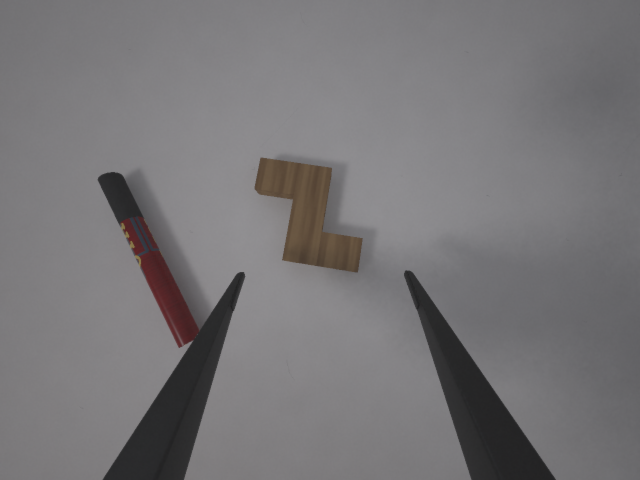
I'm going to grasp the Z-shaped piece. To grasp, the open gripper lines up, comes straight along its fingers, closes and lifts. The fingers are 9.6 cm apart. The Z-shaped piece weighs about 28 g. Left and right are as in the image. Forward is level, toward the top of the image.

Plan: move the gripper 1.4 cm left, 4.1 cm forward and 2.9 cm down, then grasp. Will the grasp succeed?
Yes.

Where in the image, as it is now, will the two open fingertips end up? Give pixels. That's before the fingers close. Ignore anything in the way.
[240, 218] and [370, 216]

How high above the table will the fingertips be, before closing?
1.1 cm

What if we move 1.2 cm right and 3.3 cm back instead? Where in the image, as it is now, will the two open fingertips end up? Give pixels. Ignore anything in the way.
[262, 330] and [427, 329]

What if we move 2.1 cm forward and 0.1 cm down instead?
[246, 239] and [402, 237]
